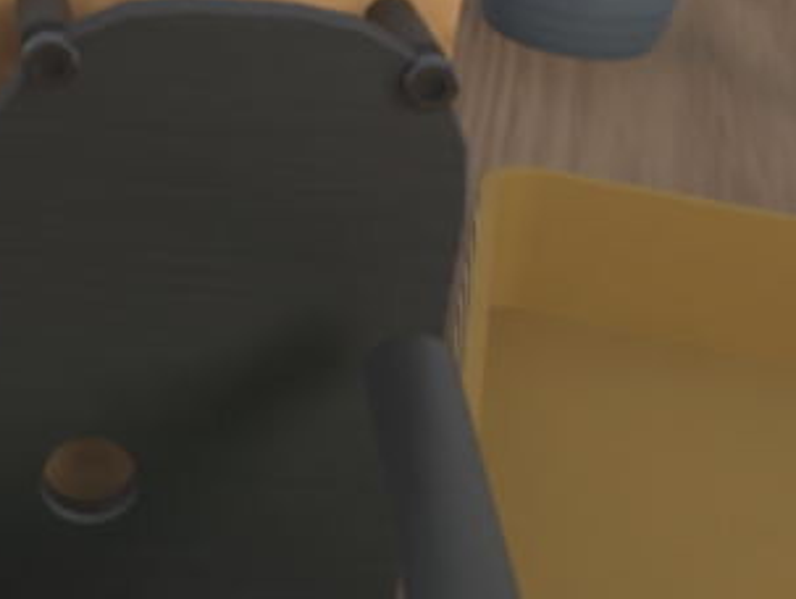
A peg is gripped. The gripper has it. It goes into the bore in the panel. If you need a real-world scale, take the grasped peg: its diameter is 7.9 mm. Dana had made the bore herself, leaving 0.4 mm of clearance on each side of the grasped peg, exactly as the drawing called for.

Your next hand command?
Swing the peg's tail end 6 degrees to the right, pivoting on its tip. Shift the peg 29.8 mm to the left and 11.3 mm away from the viewer. Then slide it straight in.

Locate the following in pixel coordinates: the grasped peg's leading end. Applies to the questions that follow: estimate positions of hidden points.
[409, 368]

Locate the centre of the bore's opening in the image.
[90, 480]

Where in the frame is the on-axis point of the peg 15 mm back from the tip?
[435, 482]

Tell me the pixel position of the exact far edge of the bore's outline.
[100, 517]

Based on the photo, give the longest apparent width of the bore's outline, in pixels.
93

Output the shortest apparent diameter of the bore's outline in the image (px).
77

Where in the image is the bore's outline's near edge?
[79, 442]

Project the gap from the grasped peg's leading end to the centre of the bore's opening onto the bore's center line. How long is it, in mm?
9.7 mm

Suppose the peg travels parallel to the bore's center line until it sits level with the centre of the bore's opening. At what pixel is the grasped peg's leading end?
[383, 307]

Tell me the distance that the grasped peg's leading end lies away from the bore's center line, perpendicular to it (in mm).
31.9
